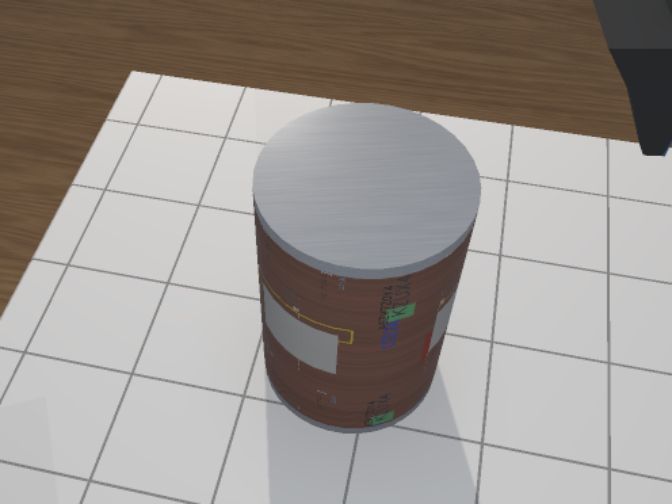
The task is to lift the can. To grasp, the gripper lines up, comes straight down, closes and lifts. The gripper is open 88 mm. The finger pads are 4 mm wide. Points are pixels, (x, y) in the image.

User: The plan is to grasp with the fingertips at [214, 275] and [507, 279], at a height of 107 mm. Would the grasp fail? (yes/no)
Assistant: yes
